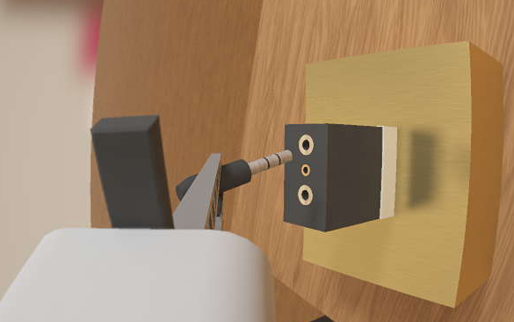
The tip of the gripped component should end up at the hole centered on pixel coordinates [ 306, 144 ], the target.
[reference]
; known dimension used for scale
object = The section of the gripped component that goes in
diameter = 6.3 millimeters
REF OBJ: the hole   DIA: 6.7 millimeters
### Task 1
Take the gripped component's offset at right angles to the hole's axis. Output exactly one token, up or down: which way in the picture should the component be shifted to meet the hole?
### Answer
up
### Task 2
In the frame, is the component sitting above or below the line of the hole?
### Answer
Below
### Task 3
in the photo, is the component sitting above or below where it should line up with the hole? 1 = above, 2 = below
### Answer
2
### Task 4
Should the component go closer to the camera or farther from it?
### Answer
Farther
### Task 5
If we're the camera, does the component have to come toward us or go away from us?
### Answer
away from us
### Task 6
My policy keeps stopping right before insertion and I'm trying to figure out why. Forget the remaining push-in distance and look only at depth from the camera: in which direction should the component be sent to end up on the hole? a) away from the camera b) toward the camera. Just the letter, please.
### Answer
a
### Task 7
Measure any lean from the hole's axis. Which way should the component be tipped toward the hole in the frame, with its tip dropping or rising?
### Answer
dropping
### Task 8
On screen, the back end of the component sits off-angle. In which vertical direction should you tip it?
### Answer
Up
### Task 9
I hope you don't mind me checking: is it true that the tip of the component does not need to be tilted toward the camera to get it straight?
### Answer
Yes
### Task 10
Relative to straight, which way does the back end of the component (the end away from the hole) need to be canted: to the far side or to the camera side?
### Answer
Camera side
